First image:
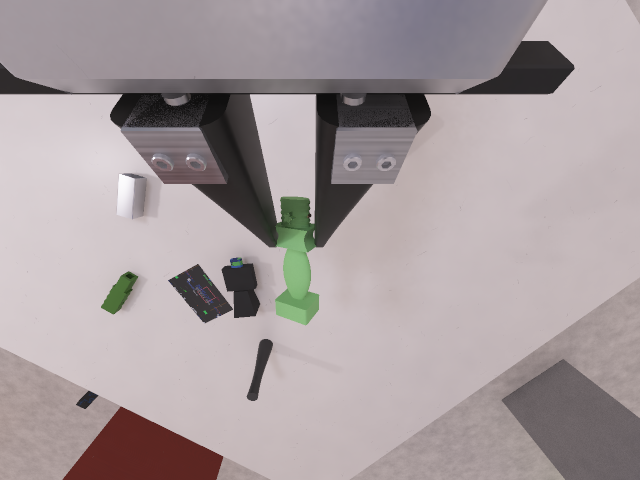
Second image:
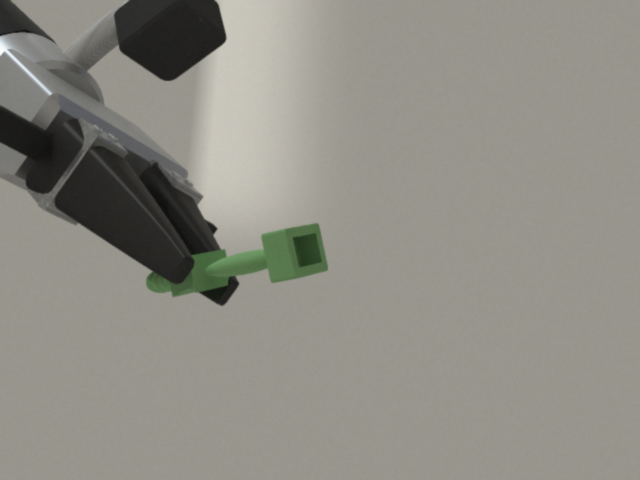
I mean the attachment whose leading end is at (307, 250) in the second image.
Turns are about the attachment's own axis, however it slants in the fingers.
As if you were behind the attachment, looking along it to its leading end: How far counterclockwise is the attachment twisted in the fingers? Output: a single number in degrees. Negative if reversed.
-27
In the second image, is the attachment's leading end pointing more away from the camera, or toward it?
Toward
